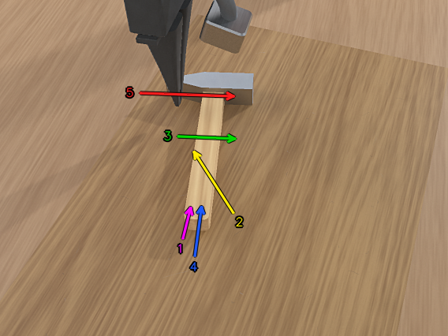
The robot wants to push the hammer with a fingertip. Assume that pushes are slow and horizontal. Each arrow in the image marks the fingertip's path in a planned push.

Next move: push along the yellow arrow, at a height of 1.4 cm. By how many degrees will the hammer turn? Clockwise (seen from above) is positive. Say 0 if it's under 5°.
15

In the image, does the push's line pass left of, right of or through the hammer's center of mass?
Left of it

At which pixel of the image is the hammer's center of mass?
(216, 94)

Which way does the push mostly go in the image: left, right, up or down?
up

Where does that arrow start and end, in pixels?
From (233, 212) to (194, 152)
